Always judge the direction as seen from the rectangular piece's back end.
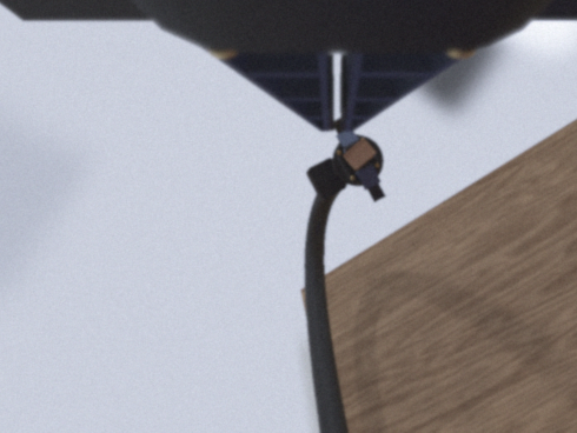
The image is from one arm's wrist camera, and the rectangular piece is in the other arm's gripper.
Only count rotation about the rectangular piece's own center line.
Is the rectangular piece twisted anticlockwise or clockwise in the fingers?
clockwise
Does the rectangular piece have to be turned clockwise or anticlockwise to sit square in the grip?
anticlockwise
